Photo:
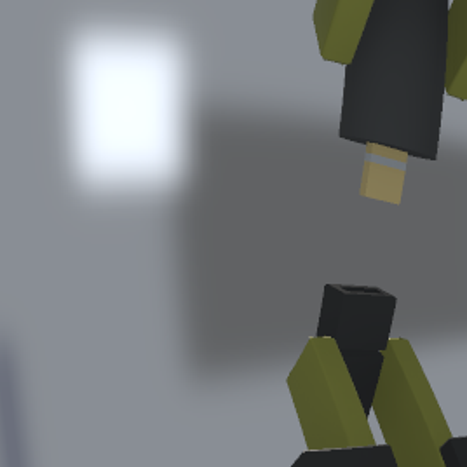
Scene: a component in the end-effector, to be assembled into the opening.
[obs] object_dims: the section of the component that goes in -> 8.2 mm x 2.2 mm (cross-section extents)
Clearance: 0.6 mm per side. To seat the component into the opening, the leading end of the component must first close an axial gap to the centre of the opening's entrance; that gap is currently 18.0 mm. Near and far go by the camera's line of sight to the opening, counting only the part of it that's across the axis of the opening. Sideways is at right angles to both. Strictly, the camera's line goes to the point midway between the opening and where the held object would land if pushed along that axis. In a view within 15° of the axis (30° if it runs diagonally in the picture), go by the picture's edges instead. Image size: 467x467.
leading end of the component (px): (379, 199)
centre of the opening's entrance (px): (361, 289)
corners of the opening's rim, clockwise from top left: (338, 286), (374, 288), (384, 293), (347, 291)
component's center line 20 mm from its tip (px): (393, 95)
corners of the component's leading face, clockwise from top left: (360, 195), (392, 202), (398, 204), (365, 196)
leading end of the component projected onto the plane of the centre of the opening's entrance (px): (366, 292)
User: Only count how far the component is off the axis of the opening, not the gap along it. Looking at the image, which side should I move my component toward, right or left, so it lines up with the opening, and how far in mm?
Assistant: Left, 1 mm
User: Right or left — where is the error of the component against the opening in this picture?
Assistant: Right
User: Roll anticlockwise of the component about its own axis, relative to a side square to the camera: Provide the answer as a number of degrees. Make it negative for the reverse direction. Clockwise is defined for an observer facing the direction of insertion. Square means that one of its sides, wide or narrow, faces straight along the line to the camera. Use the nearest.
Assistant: 33
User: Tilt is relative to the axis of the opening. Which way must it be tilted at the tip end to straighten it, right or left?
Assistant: right
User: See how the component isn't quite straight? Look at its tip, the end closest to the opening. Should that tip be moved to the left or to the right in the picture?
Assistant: Right
